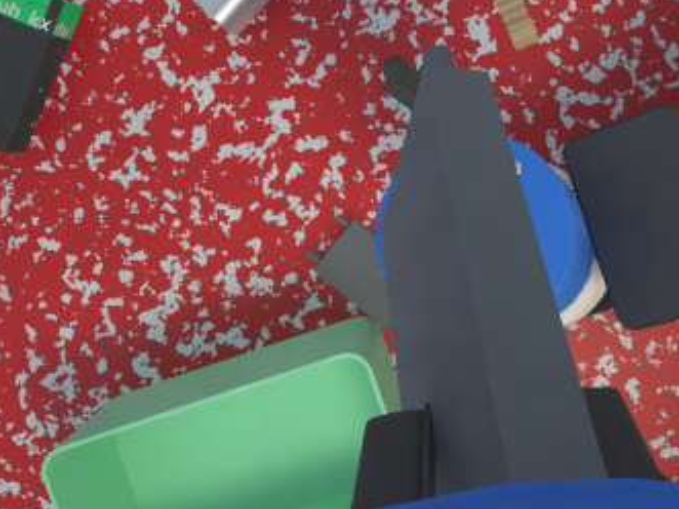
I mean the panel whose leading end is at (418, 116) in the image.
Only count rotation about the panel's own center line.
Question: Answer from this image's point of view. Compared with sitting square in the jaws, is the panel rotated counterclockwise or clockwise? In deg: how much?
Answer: Clockwise, 19°
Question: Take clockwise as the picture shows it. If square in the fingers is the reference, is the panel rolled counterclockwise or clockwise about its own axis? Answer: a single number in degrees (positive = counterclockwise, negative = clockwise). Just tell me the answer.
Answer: -19
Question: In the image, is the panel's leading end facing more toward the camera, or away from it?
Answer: Away
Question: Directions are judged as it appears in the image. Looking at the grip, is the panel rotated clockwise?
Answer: Yes
